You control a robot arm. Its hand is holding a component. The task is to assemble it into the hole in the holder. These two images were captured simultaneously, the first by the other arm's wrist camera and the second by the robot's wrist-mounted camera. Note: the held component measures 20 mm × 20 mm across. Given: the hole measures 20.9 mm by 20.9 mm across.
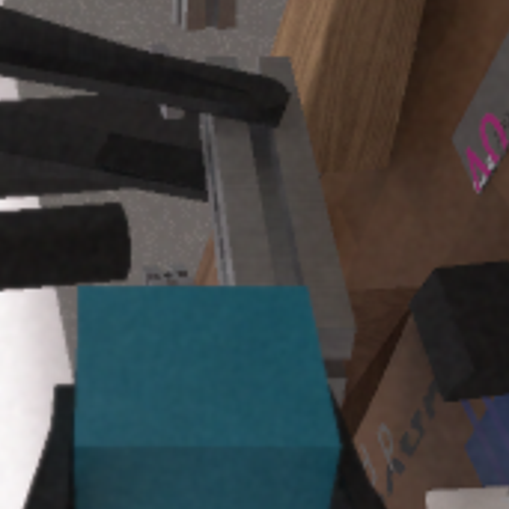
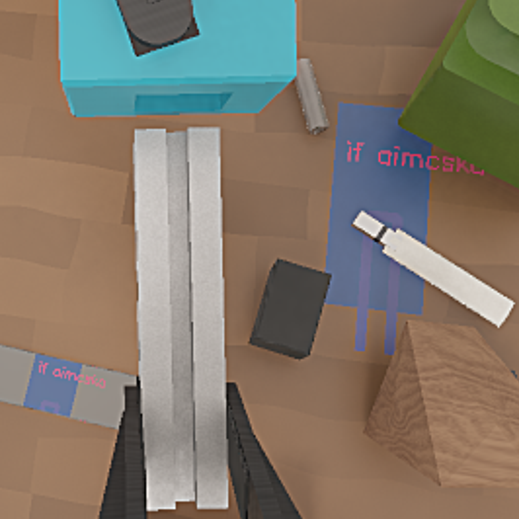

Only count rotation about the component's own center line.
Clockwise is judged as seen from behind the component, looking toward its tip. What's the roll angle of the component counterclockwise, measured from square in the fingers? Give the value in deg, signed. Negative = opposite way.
0
